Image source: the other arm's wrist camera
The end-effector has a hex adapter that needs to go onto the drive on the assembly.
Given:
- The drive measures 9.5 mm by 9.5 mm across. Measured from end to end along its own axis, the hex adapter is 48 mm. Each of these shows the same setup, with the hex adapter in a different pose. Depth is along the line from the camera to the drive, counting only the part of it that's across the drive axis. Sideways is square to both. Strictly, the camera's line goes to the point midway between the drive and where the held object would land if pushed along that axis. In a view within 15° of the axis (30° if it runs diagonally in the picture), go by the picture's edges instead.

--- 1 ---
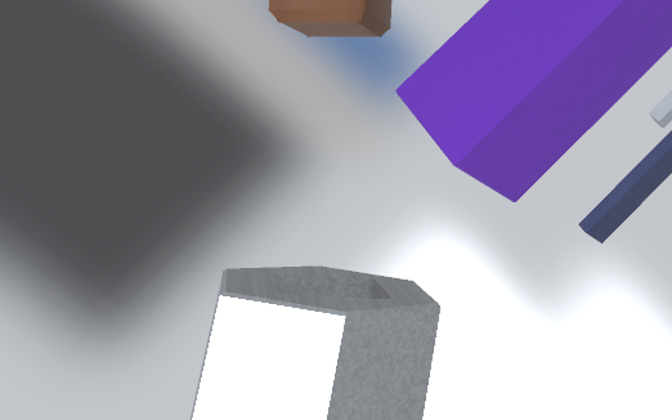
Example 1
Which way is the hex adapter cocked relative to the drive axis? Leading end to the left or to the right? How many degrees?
7° right
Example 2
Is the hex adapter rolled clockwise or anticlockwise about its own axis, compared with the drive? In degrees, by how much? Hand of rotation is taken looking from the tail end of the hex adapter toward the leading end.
25° clockwise
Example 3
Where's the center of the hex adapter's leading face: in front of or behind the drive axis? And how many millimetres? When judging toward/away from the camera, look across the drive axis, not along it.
0.8 mm behind

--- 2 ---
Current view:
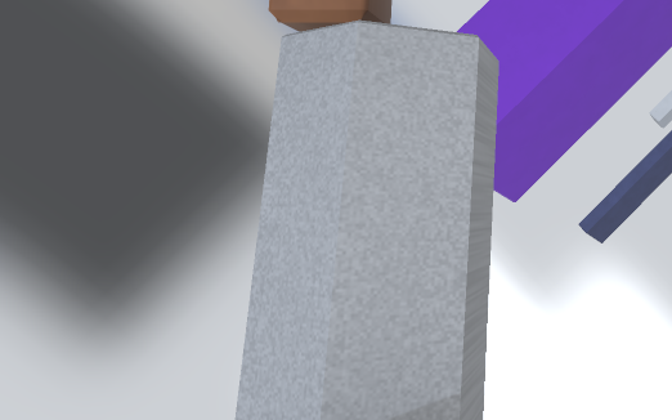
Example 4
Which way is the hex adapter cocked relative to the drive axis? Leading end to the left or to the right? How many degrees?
2° right
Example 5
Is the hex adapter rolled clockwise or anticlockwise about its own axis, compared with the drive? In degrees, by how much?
4° anticlockwise

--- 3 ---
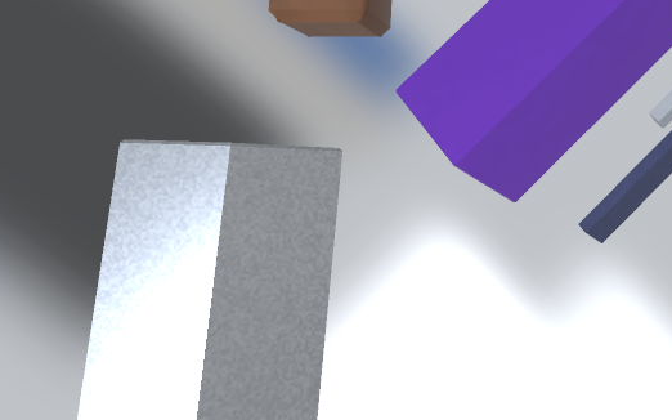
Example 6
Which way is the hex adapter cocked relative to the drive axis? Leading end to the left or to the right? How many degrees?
2° right
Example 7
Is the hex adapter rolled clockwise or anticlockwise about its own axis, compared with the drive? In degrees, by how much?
20° clockwise
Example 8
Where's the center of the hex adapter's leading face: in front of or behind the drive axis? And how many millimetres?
5.6 mm behind

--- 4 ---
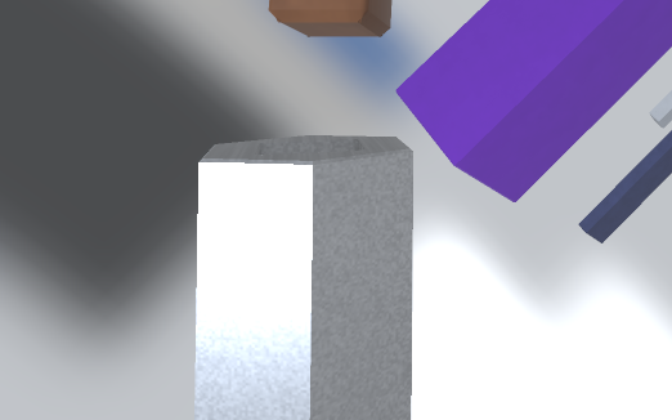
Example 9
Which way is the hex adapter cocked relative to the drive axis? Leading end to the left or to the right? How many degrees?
3° left
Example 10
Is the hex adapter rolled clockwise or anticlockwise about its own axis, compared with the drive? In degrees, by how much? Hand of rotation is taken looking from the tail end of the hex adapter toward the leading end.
21° clockwise
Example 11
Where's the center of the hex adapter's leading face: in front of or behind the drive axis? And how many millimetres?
3.6 mm behind

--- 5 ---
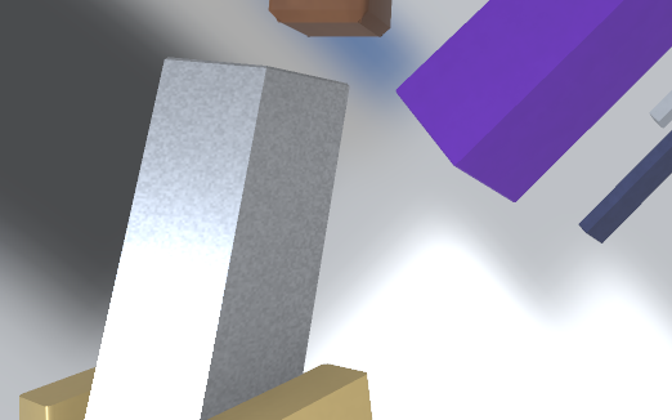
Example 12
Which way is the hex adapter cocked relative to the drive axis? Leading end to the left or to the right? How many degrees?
6° right
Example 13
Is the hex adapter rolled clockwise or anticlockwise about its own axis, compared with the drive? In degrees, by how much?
28° clockwise
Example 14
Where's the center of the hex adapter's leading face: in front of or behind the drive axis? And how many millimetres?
16.1 mm behind

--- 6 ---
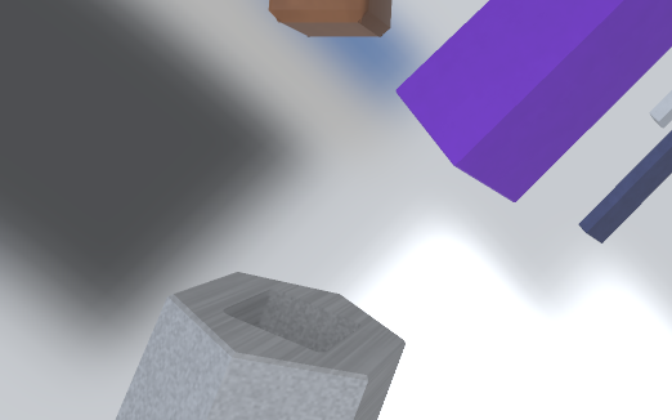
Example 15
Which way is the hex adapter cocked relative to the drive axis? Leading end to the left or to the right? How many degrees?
18° right
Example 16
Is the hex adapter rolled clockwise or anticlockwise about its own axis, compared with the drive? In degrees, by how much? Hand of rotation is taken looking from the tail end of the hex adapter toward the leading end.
3° anticlockwise
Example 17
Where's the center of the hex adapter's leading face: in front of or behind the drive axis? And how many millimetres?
0.3 mm in front
